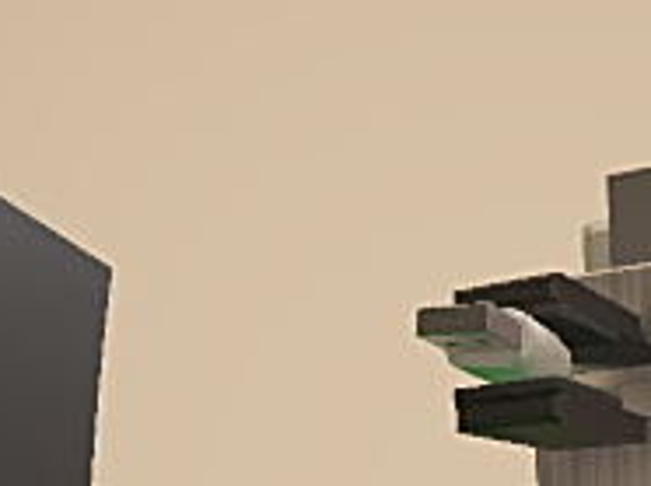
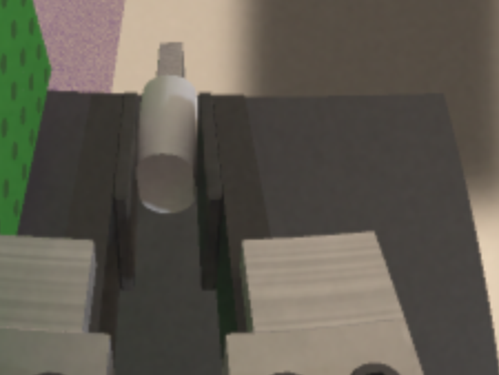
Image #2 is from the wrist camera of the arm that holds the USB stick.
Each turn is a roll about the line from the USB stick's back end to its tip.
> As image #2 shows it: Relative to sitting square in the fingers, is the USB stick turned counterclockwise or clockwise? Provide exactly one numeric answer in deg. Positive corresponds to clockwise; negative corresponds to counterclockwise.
-4
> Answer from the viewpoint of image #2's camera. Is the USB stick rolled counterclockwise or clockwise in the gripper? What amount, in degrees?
Counterclockwise, 4 degrees
